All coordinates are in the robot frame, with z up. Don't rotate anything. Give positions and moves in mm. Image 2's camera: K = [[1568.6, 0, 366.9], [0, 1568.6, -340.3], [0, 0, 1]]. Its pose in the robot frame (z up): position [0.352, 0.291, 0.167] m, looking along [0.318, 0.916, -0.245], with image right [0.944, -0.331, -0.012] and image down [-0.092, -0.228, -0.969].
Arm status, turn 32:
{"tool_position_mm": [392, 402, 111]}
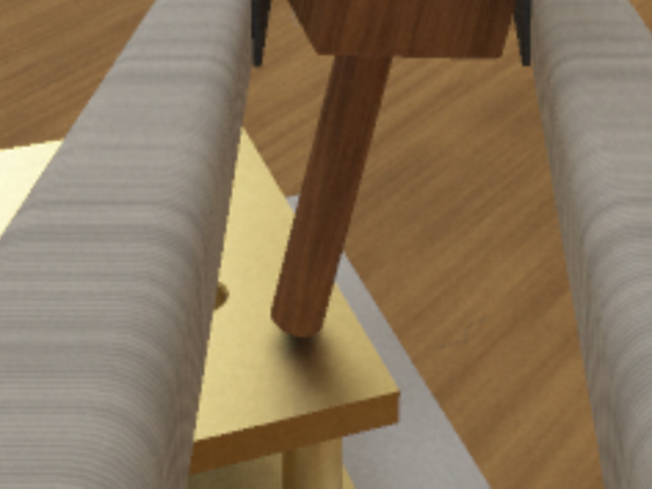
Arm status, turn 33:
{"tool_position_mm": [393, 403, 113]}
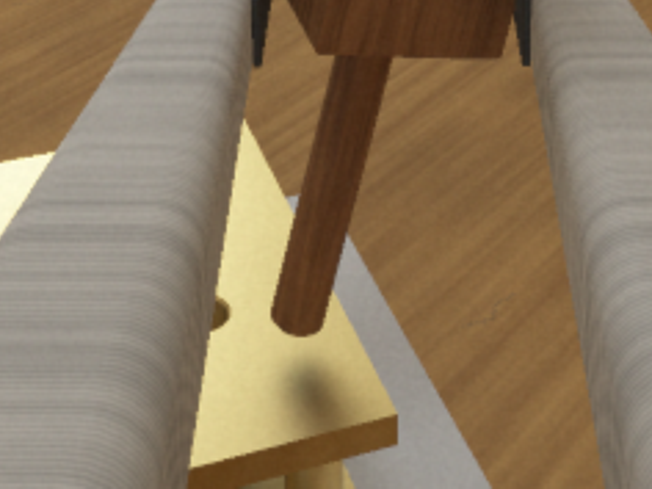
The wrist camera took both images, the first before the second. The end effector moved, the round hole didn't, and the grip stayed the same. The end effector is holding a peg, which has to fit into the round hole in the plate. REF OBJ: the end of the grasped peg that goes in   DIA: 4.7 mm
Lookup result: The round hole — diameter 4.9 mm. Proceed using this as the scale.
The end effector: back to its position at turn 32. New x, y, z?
[392, 402, 111]
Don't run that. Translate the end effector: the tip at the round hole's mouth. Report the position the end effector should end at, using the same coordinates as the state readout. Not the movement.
[386, 410, 111]
